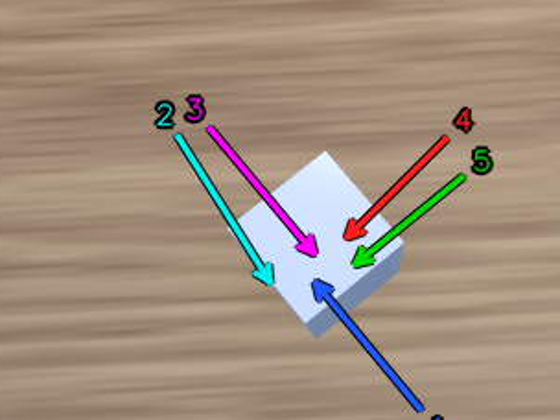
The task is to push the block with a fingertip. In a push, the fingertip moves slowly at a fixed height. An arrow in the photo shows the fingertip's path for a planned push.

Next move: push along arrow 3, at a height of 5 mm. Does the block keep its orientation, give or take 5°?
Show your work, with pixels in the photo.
The push goes from (210, 128) to (313, 253).
In the photo, it goes mostly down.
The center of mass is at (320, 252). Projected to the push's height, it's at (323, 262).
The push's line passes through the center of mass.
Pushing down, through the center of mass, slides it with almost no turn.
Answer: Yes.
